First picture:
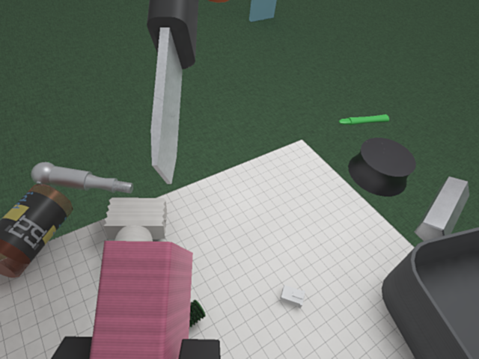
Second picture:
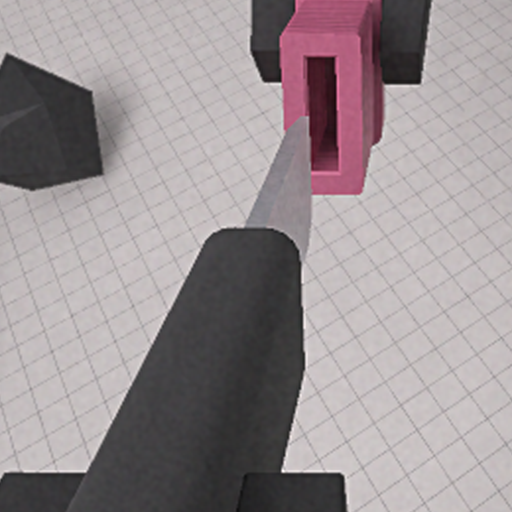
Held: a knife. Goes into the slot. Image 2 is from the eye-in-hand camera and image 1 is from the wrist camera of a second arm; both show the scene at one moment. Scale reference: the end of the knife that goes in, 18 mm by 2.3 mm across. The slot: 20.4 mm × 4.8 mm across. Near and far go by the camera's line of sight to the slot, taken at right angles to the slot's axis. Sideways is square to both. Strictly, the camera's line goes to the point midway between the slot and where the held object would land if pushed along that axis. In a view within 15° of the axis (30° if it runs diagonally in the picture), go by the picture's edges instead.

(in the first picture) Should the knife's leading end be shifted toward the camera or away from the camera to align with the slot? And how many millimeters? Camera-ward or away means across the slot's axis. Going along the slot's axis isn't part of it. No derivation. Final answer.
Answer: Toward, 0.6 mm

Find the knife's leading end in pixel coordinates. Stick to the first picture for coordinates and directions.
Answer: (162, 175)

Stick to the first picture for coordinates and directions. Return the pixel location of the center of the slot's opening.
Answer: (156, 247)

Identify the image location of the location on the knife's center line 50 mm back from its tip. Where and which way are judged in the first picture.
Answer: (175, 8)

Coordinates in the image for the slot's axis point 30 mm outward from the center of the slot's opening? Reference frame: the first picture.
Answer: (165, 128)

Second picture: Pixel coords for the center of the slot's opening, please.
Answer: (322, 116)

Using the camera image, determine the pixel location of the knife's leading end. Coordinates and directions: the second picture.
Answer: (306, 164)

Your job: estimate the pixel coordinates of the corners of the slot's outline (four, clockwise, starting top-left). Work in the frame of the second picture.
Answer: (306, 58), (335, 58), (338, 172), (310, 172)

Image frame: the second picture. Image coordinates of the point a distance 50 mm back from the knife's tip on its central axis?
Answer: (227, 389)

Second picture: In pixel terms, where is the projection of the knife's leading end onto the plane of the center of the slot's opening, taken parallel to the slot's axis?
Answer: (322, 119)

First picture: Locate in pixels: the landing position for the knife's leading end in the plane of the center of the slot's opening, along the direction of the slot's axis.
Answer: (156, 248)
